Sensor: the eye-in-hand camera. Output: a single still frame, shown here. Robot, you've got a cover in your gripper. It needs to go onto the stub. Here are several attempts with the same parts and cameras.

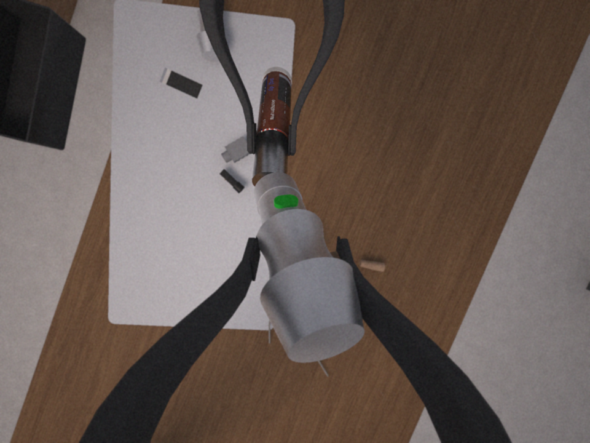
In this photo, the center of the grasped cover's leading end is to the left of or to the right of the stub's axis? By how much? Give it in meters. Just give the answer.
0.0040 m right
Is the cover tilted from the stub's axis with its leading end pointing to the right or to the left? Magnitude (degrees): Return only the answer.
13° left
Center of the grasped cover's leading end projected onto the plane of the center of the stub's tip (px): [276, 183]
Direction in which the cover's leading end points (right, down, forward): [-0.25, -0.66, 0.71]

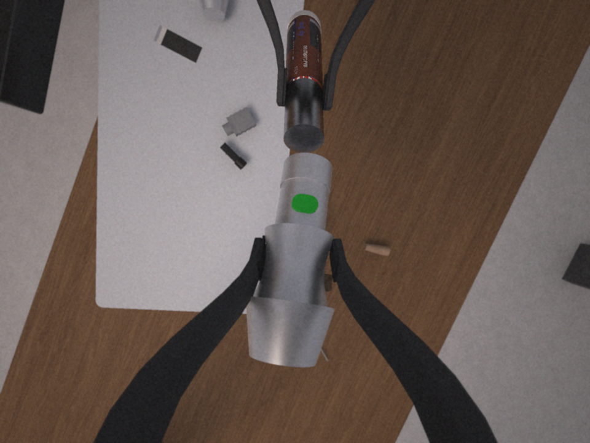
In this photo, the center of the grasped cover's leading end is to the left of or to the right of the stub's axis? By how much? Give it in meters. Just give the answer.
0.0022 m right
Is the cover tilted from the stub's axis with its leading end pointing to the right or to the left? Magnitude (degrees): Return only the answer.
7° right
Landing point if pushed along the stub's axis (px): [307, 150]
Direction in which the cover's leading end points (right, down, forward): [0.13, -0.93, 0.34]

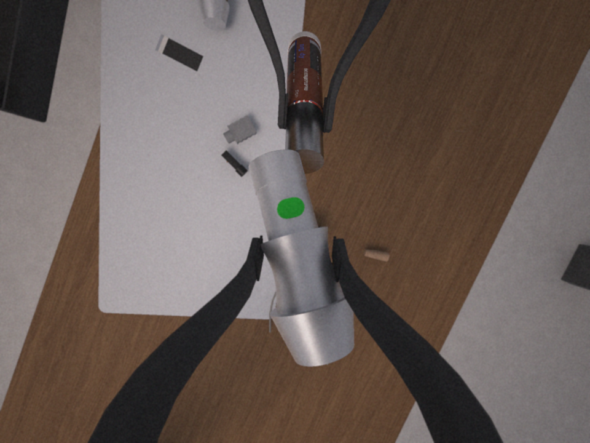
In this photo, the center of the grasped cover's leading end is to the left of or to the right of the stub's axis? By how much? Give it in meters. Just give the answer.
0.0158 m left
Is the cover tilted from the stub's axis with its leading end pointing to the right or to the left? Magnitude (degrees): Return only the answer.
16° left
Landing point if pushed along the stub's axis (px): [274, 151]
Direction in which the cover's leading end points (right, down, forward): [-0.26, -0.96, 0.13]

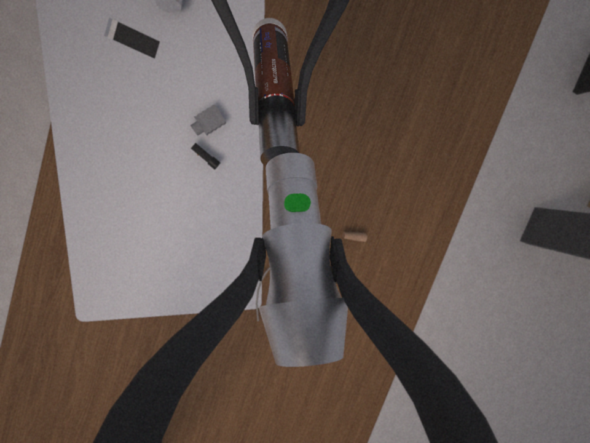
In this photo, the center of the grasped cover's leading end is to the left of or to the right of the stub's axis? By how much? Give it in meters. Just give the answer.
0.0049 m right
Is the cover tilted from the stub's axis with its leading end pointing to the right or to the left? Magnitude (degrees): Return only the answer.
0°
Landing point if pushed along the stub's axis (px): [289, 159]
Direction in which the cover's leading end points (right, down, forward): [-0.09, -0.93, 0.35]

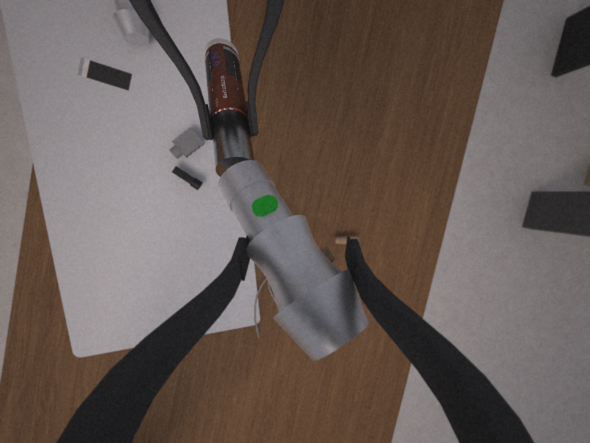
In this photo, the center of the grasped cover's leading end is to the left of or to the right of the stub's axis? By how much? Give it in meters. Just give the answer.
0.0021 m right
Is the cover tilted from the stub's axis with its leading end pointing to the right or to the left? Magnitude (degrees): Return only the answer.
20° left
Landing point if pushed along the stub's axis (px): [239, 168]
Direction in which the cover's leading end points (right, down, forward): [-0.52, -0.79, 0.32]

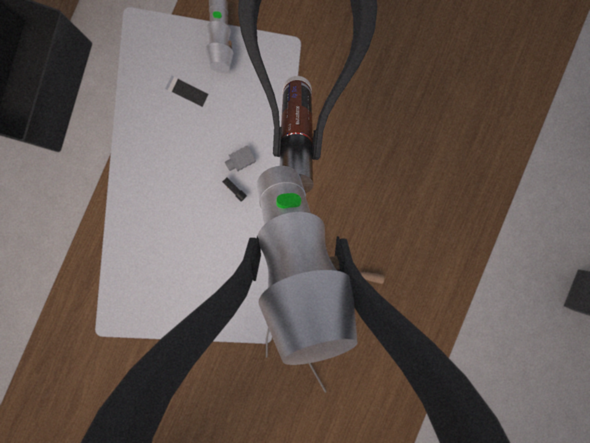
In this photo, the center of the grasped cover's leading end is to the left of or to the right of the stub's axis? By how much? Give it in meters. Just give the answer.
0.0103 m left
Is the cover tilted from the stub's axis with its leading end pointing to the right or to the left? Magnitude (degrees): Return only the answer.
12° left
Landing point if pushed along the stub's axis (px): [279, 178]
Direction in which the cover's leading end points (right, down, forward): [-0.20, -0.75, 0.63]

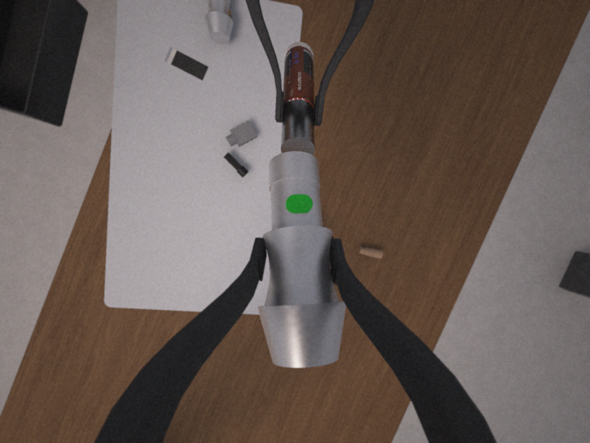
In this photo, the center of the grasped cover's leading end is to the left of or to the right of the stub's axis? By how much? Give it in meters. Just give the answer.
0.0024 m left
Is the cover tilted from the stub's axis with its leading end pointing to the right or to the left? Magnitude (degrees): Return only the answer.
4° left
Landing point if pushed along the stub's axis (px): [294, 129]
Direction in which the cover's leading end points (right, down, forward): [-0.06, -0.95, 0.29]

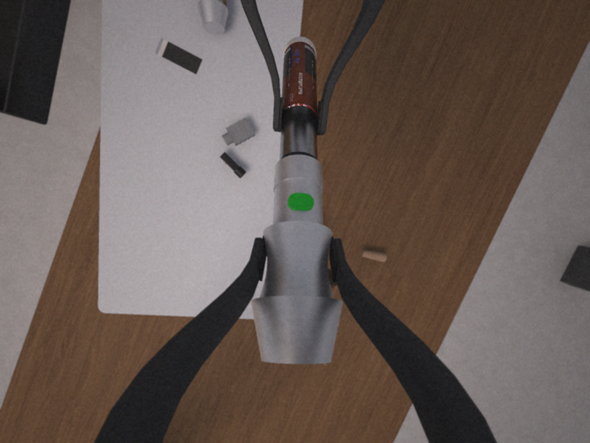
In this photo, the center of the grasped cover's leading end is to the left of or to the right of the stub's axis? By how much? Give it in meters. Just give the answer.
0.0000 m
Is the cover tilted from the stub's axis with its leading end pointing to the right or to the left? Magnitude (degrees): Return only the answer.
0°
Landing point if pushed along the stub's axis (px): [298, 164]
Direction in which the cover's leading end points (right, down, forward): [0.02, -0.91, 0.42]
